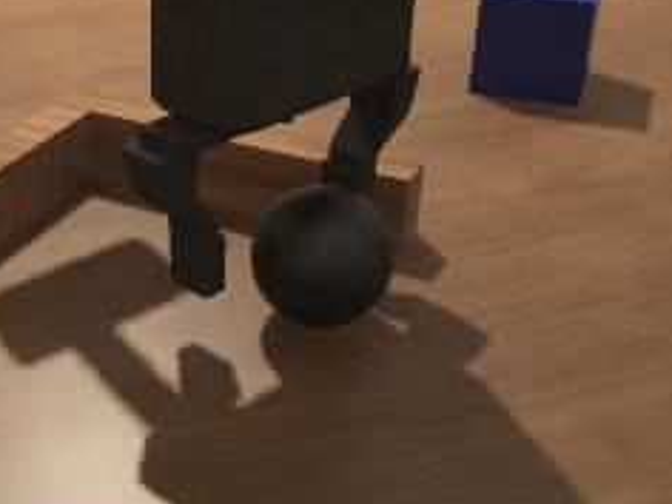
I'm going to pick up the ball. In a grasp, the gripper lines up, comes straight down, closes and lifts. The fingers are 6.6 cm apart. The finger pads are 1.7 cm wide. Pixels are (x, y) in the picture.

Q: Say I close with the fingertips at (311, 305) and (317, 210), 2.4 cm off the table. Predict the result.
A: It's held firmly, and lifts cleanly.
